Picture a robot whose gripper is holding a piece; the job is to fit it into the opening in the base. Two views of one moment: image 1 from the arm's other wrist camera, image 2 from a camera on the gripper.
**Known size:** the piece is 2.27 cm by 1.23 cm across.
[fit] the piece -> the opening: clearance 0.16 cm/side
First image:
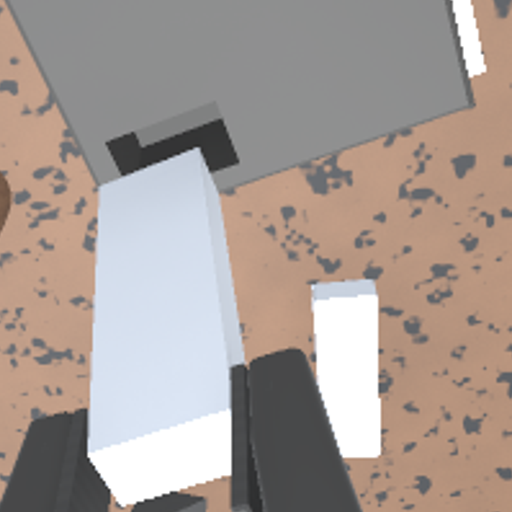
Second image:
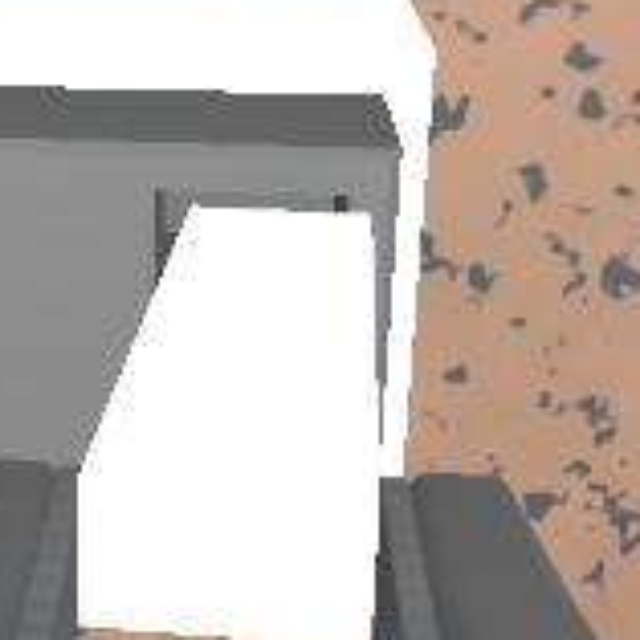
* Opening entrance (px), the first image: (172, 152)
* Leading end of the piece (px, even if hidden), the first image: (159, 188)
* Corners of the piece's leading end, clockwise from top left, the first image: (104, 186), (196, 149), (213, 191), (124, 225)
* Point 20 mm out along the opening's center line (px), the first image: (168, 196)
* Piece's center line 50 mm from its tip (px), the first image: (167, 333)
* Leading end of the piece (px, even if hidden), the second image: (279, 255)
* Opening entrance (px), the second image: (250, 247)
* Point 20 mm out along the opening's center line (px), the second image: (249, 304)
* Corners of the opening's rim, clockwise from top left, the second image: (154, 190), (349, 195), (343, 303), (153, 298)
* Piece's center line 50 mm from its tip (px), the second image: (251, 410)
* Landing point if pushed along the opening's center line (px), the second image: (278, 230)
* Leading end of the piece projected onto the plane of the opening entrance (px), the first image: (161, 168)
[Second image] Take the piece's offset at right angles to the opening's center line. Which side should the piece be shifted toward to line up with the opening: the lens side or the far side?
the far side
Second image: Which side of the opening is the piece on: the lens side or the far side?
the lens side
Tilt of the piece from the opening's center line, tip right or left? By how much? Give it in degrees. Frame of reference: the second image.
Right, 4 degrees
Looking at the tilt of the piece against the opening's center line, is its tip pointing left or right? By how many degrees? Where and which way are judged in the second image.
Right, 4 degrees
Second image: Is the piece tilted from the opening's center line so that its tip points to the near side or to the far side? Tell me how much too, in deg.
Far side, 3 degrees
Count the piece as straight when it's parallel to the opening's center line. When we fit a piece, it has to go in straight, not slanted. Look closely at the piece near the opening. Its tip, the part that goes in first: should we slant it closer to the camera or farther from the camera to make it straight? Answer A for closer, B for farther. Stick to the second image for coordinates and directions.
A
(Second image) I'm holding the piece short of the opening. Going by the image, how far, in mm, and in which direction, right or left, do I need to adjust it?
3.8 mm, left
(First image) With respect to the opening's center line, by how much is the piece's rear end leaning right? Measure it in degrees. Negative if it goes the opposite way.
5
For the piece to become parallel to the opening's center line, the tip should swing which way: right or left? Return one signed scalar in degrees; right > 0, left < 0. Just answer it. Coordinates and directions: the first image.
5
